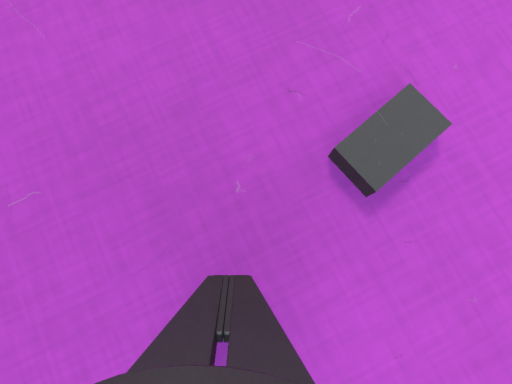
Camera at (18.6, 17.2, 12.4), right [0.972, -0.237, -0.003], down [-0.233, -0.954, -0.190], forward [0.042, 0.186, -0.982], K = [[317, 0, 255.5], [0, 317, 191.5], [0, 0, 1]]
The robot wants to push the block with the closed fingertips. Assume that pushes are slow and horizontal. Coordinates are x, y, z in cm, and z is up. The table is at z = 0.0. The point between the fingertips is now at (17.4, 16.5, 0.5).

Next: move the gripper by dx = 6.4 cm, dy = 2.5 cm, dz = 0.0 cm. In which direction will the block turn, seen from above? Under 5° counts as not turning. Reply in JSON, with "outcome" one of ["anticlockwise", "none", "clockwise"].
{"outcome": "anticlockwise"}

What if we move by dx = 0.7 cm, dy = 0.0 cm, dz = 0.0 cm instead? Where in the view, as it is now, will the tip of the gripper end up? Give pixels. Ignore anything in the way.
(247, 273)
